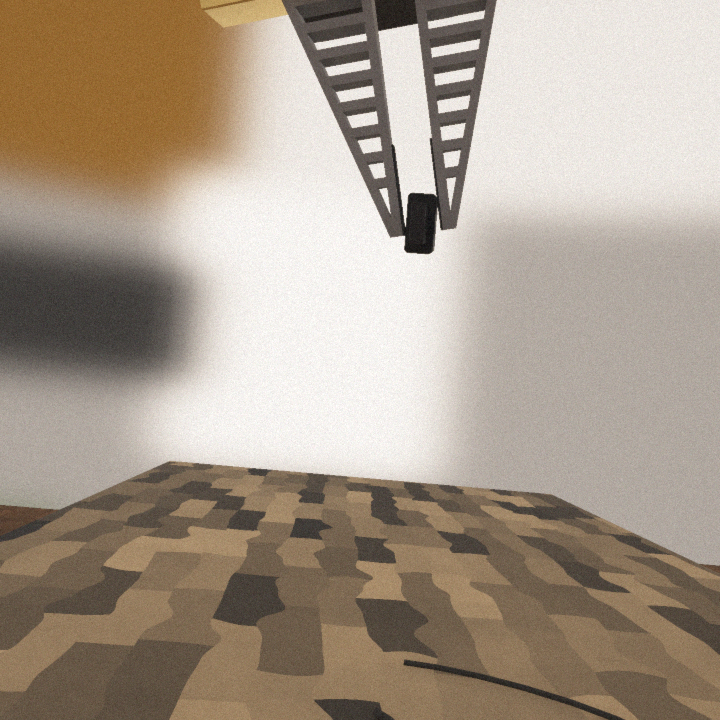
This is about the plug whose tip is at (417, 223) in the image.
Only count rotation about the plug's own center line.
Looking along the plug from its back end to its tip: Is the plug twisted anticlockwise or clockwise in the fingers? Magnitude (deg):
anticlockwise, 12 deg
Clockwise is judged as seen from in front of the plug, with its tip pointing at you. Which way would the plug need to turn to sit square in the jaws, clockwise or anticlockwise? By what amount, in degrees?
anticlockwise, 12 deg
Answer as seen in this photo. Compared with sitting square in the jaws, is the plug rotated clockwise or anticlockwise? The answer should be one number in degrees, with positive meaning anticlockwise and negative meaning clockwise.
-12
